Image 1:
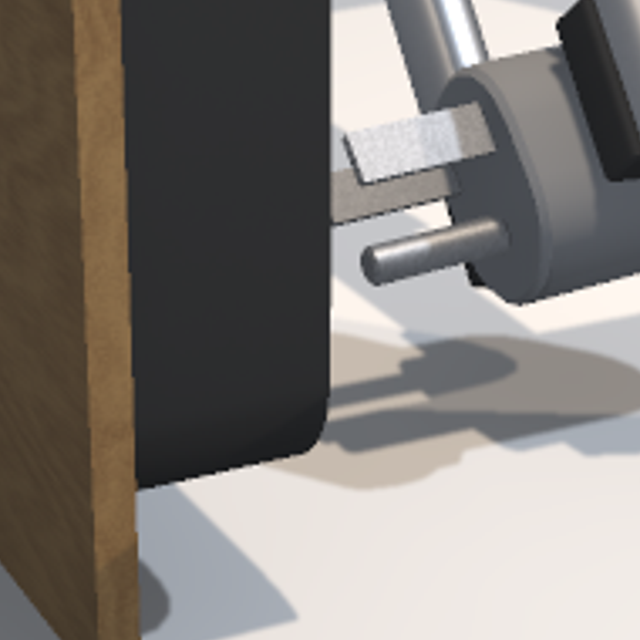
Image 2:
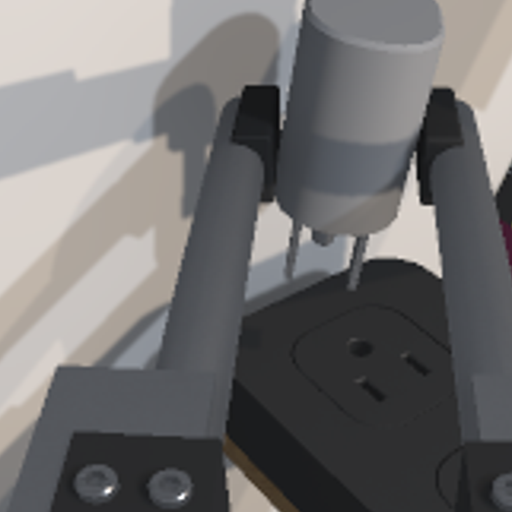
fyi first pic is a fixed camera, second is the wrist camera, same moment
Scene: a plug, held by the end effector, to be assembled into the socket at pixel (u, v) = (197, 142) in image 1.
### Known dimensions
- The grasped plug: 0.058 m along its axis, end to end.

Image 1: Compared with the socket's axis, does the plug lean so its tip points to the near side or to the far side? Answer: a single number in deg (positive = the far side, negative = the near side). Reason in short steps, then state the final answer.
Tip at (350, 221)
30 mm back along its center line: (573, 166)
If it were straight, that would be at (568, 183)
The difference has a component of 8.9 px to the near side
At about 4.34 px/mm, that's 8.9 / 4.34 = 2.1 mm
Its tail end leans asin(2.1 / 30) = 4° that way, so its tip points to the far side
So: 4
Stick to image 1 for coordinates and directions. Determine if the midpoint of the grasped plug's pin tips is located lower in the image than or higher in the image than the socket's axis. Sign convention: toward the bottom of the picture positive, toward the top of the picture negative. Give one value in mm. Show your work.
Tip at (350, 221), socket at (197, 142)
Gap along the axis ≈ 21.7 mm
Pushed straight in, it lands at (179, 251)
Its miss has a component of 104.9 px toward the bottom of the picture
Scale that way ≈ 9.11 px/mm
Offset = 104.9 / 9.11 = 11.5 mm
So: 11.5
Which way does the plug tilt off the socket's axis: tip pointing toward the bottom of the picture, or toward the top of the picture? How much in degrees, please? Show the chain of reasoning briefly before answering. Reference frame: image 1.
Tip at (350, 221)
30 mm back along its center line: (573, 166)
If it were straight, that would be at (568, 183)
The difference has a component of 16.1 px toward the top of the picture
At about 8.23 px/mm, that's 16.1 / 8.23 = 2.0 mm
Its tail end leans asin(2.0 / 30) = 4° that way, so its tip points toward the bottom of the picture
So: Down, 4°
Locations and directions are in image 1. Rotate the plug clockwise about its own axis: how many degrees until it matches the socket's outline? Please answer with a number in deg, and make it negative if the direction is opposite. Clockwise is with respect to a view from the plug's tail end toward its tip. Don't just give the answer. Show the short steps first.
Across its tip, its midline runs from (327, 158) to (374, 285)
Matched to the socket, that would run from (345, 155) to (355, 285)
So it's rolled about 41° clockwise
So: -41
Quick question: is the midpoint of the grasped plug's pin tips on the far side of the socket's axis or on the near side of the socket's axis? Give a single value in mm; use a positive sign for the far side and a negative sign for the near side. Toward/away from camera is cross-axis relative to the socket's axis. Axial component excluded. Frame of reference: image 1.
10.6
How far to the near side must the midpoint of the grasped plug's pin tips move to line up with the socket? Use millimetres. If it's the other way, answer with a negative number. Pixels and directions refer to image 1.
10.6
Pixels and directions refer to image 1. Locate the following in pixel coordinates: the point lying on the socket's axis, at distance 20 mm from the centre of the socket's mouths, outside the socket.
(361, 117)
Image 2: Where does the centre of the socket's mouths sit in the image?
(378, 362)
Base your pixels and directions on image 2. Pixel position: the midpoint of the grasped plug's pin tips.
(321, 258)
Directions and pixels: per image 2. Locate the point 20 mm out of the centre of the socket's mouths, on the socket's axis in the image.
(389, 292)
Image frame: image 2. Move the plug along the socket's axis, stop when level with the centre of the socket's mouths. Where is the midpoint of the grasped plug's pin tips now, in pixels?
(314, 335)
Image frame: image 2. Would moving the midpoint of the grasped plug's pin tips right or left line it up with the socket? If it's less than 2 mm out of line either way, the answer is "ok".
Right
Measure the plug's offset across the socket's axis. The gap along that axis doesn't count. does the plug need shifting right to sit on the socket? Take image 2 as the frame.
yes
